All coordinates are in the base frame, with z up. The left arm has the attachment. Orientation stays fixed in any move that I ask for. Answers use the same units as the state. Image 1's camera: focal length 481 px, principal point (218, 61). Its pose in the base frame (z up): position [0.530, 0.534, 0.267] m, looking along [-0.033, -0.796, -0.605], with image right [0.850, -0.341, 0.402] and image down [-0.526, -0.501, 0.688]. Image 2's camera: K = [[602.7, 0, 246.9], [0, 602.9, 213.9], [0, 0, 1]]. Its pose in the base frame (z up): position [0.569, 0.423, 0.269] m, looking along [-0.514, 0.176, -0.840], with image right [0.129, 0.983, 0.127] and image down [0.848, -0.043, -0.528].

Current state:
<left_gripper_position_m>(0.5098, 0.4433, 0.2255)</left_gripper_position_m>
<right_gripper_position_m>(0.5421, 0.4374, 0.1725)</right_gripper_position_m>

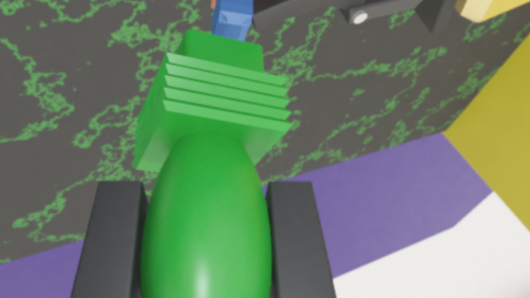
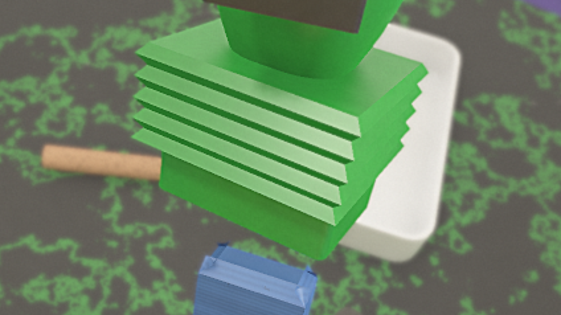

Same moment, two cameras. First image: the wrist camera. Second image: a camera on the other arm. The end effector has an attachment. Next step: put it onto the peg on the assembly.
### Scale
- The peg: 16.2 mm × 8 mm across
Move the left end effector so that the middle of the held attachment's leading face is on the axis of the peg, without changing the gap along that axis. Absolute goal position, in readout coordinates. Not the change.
(0.5144, 0.4430, 0.2279)
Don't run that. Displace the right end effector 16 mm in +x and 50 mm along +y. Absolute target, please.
(0.5581, 0.4874, 0.1725)
